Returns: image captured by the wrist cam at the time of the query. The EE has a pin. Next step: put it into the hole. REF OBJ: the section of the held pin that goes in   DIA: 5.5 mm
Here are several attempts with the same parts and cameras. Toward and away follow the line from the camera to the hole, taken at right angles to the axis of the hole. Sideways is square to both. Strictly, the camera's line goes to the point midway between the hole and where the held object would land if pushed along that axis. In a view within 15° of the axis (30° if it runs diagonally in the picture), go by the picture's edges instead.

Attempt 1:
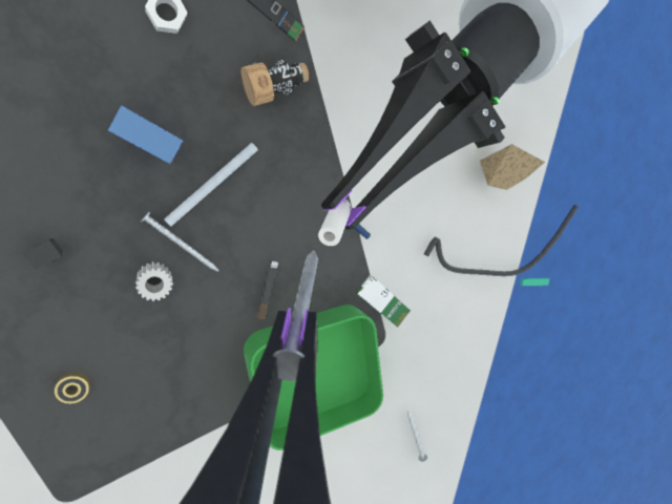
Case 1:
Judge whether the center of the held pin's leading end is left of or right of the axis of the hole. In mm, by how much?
4 mm left
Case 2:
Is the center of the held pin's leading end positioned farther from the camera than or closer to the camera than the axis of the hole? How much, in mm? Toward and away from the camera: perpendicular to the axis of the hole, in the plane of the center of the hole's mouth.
1 mm closer
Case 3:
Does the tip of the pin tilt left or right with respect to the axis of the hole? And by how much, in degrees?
5.7° left

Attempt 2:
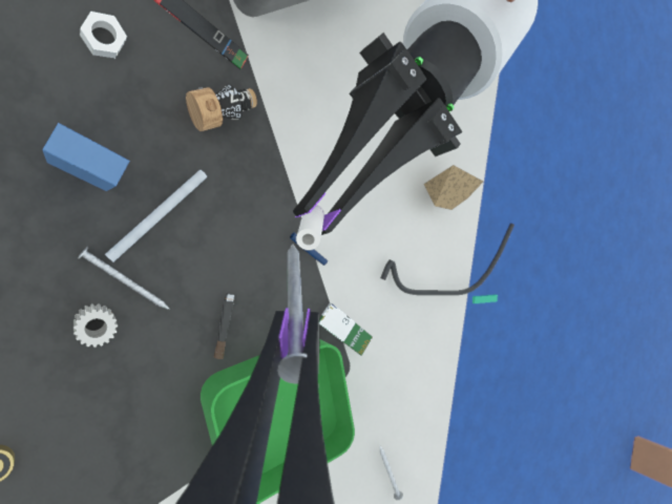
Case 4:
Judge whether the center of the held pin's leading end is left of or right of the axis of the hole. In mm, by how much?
6 mm left
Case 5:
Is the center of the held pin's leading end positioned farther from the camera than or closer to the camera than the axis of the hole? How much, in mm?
2 mm farther
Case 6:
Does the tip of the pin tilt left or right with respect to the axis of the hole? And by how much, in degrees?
8.8° left

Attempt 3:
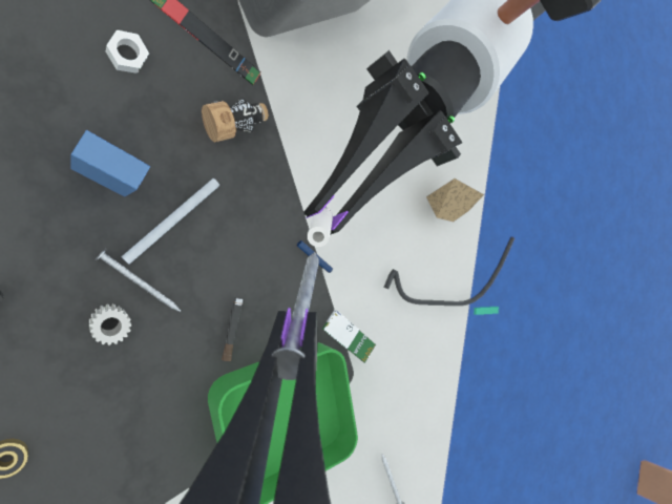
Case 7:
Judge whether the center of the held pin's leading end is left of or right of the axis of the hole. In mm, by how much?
0 mm
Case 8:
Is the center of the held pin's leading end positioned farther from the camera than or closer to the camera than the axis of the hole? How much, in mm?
0 mm
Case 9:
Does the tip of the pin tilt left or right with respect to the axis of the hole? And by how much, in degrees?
0.3° right

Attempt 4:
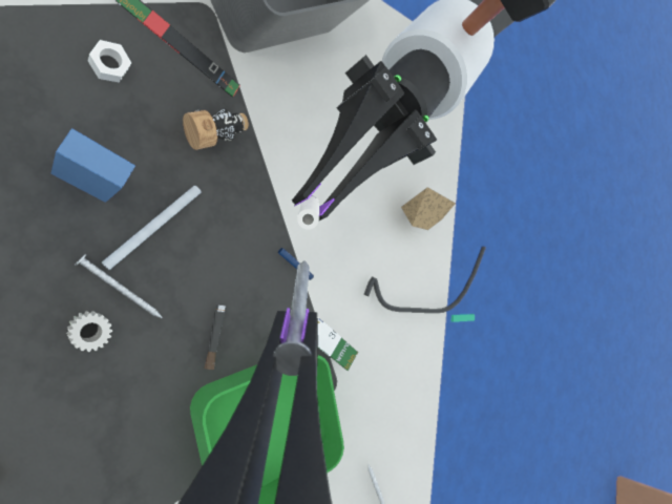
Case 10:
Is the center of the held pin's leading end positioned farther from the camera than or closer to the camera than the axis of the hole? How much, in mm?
12 mm farther
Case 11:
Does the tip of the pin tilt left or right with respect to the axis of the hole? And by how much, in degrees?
0.0°

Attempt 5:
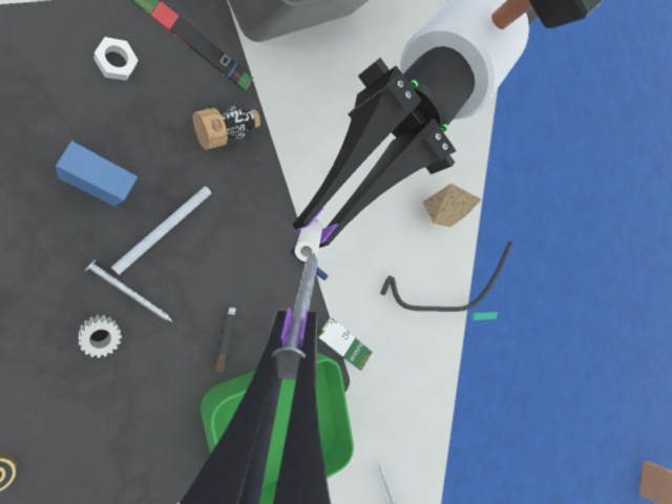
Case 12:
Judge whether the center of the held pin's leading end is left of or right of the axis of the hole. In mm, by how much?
4 mm right
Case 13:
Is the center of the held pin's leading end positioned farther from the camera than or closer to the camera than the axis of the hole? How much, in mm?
5 mm closer
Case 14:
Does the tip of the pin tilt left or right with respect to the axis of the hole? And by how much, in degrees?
0.0°

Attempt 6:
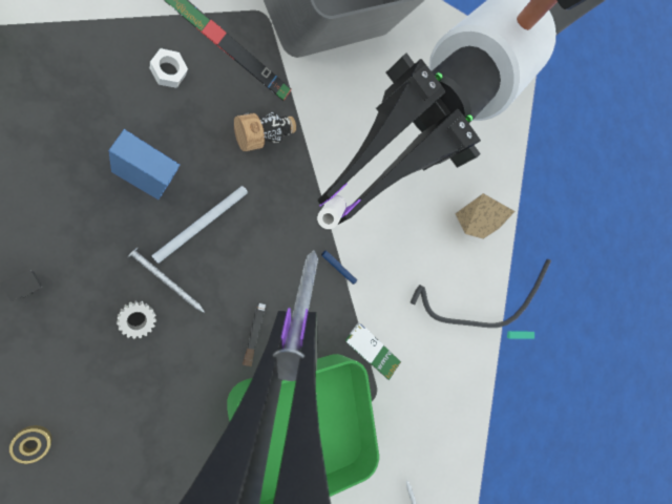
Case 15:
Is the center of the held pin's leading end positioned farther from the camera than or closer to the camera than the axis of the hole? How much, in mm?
9 mm farther
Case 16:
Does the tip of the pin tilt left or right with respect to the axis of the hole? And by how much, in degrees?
7.9° left

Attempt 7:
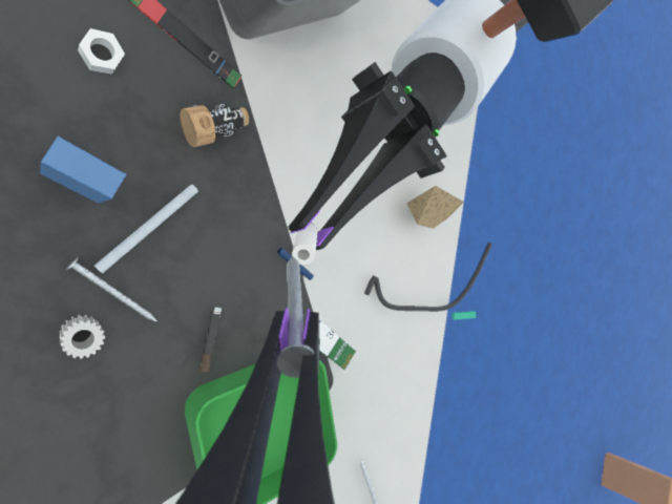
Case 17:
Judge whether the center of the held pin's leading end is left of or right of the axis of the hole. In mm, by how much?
5 mm left
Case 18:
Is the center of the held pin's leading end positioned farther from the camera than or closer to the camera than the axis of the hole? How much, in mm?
3 mm closer
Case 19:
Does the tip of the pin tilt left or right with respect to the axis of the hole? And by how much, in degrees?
5.9° left
